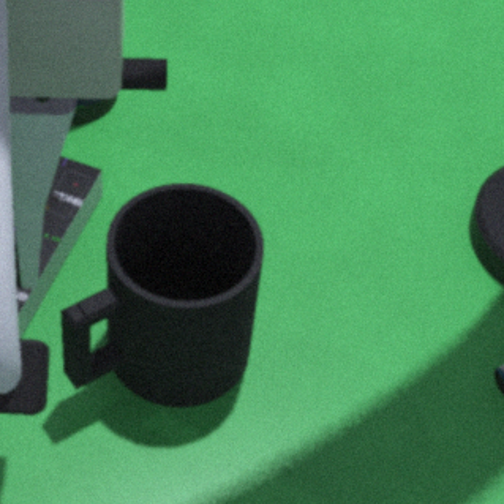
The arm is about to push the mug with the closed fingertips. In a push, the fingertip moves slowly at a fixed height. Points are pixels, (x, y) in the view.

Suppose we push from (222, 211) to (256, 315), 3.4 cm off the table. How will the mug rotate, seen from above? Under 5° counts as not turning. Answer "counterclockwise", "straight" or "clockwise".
clockwise
